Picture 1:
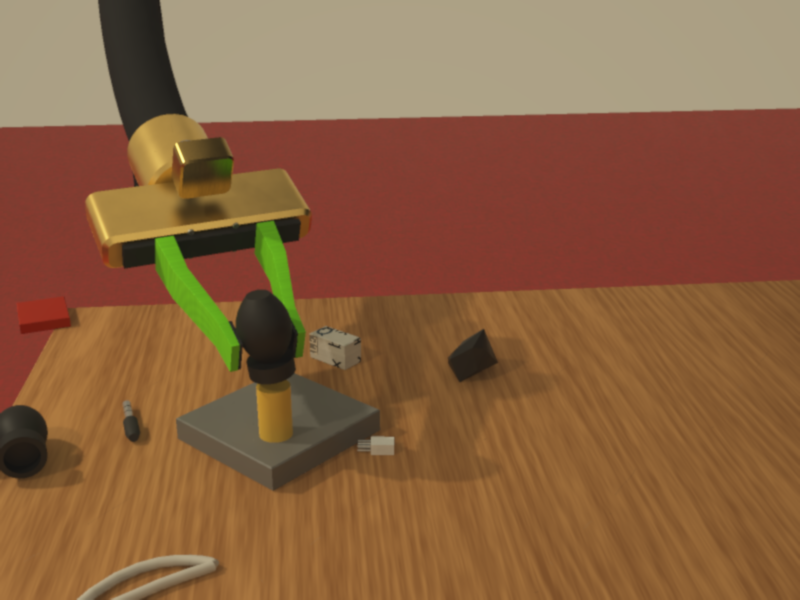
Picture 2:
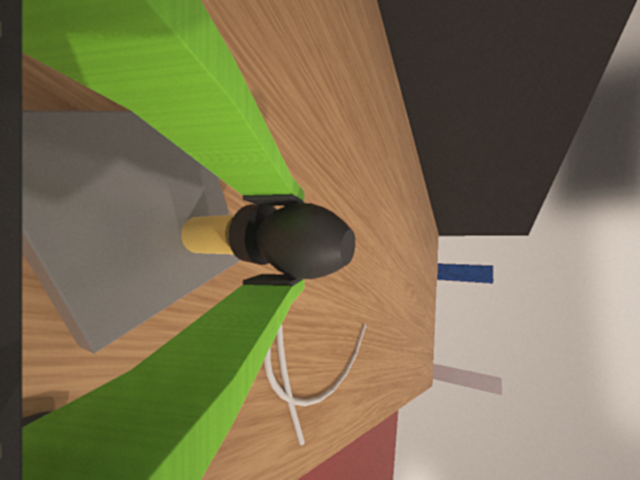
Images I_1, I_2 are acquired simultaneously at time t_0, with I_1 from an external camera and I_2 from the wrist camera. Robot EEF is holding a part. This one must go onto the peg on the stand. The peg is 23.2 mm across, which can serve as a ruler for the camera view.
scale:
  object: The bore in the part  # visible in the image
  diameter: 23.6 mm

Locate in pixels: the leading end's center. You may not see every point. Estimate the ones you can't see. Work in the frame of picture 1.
(272, 372)

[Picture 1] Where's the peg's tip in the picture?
(273, 385)

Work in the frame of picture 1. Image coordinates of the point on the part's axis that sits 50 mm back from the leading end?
(260, 306)

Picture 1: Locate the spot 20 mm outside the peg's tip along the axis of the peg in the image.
(271, 359)

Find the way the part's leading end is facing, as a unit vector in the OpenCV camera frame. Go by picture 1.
[0.11, 0.90, 0.43]

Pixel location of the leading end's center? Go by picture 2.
(250, 233)

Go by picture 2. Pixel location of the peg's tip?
(241, 234)

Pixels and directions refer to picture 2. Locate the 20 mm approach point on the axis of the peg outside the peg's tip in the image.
(268, 234)

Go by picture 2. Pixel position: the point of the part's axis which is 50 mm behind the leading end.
(331, 244)

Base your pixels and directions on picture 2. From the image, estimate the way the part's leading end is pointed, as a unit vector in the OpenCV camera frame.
[-0.86, -0.12, 0.49]

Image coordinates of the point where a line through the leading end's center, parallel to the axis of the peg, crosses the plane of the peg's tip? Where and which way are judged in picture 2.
(239, 233)

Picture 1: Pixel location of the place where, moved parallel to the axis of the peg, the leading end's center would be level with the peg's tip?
(273, 384)

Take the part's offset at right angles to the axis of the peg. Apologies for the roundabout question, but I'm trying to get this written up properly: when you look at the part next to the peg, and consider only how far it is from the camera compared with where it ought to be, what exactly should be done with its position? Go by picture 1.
Move it closer to the camera

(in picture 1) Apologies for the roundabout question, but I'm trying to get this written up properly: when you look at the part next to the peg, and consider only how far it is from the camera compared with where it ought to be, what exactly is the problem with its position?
It's too far from the camera
